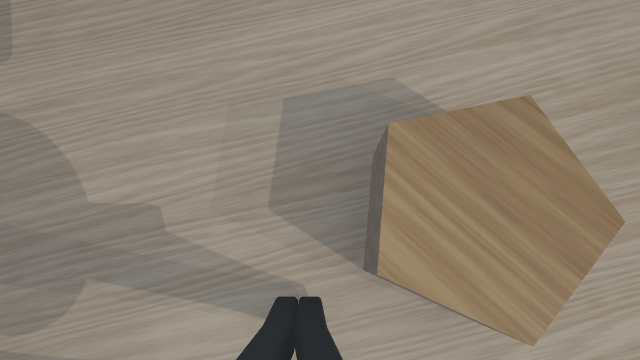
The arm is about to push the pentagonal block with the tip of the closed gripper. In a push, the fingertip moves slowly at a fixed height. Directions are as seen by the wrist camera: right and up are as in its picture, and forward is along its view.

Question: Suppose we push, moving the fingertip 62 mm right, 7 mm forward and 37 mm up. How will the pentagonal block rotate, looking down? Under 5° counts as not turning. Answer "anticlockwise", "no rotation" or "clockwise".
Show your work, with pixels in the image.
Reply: The push goes from [298, 311] to [447, 218].
In the image, it goes mostly right.
The center of mass is at [466, 214]. Projected to the push's height, it's at [452, 218].
The push's line passes through the center of mass.
Pushing right, through the center of mass, slides it with almost no turn.
Answer: no rotation
